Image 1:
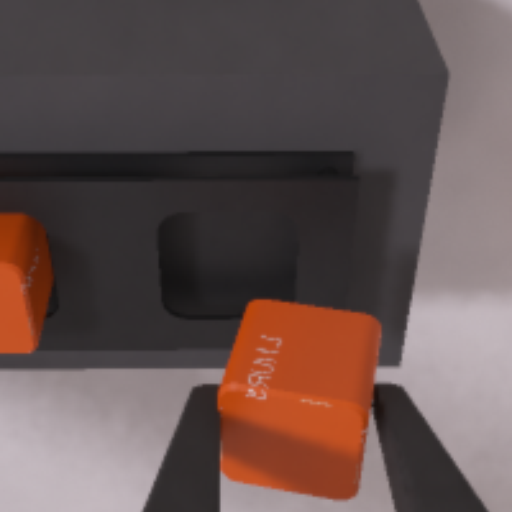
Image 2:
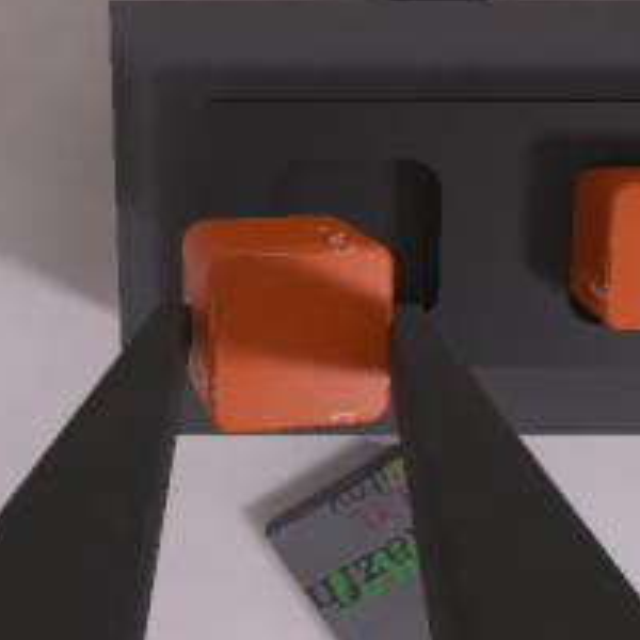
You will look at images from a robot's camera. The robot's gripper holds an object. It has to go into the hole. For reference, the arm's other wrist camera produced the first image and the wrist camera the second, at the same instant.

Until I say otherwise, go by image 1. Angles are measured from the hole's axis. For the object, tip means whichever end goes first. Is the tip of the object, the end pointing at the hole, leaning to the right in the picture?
Yes

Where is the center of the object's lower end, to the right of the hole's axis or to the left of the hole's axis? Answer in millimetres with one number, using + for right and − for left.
16.6

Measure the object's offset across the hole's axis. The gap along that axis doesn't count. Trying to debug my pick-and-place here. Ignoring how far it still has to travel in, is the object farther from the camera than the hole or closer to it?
Closer

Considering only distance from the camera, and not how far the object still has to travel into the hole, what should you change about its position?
Move it farther from the camera
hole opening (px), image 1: (228, 268)
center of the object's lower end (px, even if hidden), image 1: (310, 353)
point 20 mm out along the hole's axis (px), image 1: (228, 327)
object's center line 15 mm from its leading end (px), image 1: (298, 407)
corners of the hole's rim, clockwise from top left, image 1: (155, 212), (300, 211), (294, 318), (163, 319)
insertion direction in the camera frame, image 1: [0.00, -0.64, 0.77]
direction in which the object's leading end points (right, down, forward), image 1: [0.23, -0.61, 0.76]
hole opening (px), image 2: (356, 243)
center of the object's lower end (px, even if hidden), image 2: (265, 297)
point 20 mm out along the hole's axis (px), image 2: (363, 263)
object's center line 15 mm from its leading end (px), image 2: (286, 321)
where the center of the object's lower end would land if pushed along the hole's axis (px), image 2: (268, 260)
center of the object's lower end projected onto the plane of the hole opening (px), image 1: (300, 256)

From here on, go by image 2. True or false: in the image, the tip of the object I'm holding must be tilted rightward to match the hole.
True
